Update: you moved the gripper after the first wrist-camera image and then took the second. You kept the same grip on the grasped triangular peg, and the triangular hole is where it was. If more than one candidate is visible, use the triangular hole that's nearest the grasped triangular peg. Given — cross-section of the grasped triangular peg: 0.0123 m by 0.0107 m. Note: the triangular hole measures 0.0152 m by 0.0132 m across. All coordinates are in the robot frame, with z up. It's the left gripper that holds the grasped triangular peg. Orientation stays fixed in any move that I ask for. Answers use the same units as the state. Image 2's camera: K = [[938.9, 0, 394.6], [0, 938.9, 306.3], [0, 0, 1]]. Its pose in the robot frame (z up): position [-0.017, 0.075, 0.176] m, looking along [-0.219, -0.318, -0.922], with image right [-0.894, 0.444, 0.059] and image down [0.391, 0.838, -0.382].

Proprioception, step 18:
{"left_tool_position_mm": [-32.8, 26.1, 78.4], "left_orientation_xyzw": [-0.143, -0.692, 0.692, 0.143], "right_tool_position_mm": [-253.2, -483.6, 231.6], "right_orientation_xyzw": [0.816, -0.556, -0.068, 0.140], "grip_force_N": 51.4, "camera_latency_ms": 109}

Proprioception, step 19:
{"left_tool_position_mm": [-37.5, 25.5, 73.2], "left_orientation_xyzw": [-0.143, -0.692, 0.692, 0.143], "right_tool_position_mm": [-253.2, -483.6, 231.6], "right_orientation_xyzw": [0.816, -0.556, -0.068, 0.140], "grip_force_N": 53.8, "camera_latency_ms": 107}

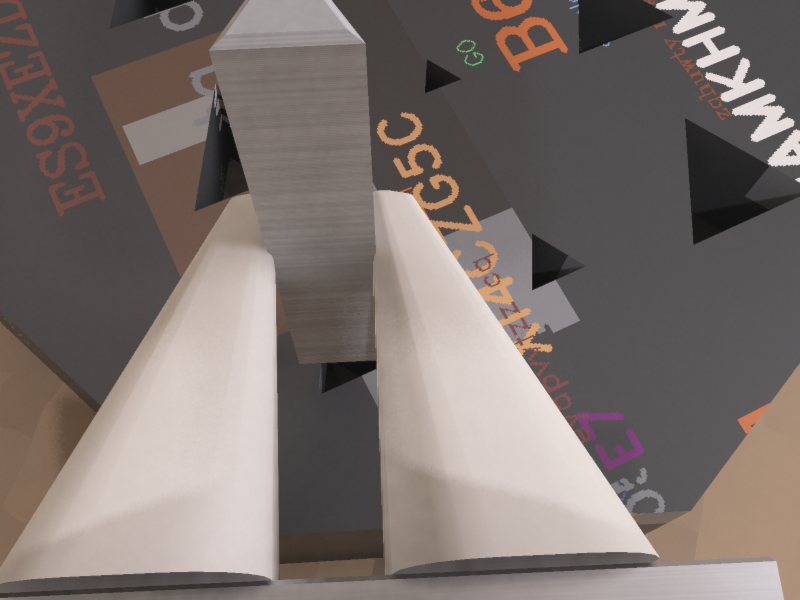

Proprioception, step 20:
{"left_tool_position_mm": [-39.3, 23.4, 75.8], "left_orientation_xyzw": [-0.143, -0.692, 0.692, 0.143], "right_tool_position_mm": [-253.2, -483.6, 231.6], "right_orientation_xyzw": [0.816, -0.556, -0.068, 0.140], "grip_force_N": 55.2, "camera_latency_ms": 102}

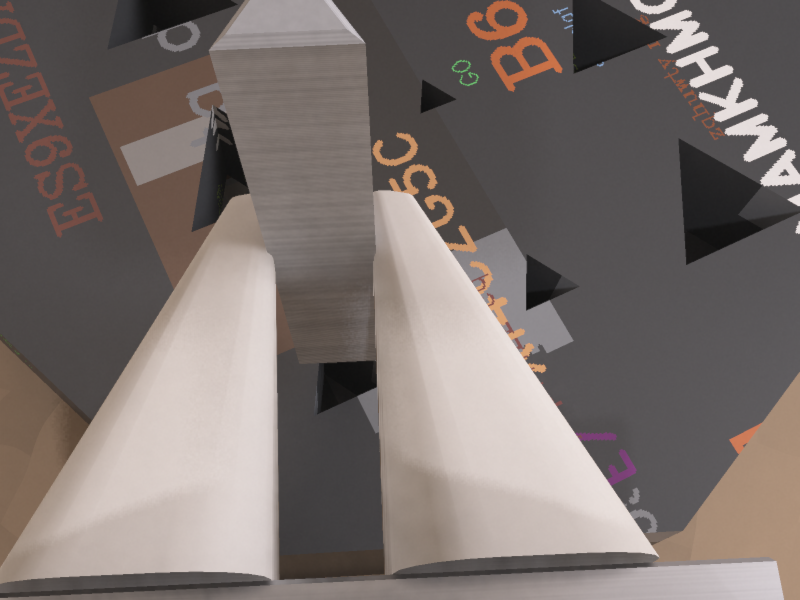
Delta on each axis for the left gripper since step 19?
[-1.8, -2.1, 2.6]

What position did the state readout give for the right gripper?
[-253.2, -483.6, 231.6]
